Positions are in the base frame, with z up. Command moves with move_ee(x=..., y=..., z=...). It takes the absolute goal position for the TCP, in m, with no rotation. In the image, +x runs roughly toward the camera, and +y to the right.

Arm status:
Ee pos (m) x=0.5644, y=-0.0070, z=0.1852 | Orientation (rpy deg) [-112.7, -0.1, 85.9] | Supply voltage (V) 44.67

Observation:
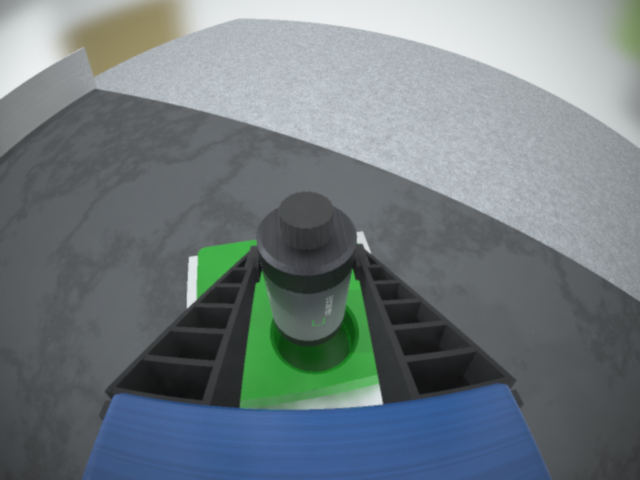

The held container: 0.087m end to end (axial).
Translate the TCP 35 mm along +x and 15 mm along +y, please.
move_ee(x=0.5994, y=0.0080, z=0.1852)

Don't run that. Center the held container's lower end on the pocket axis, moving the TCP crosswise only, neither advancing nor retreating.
move_ee(x=0.5737, y=-0.0042, z=0.1852)
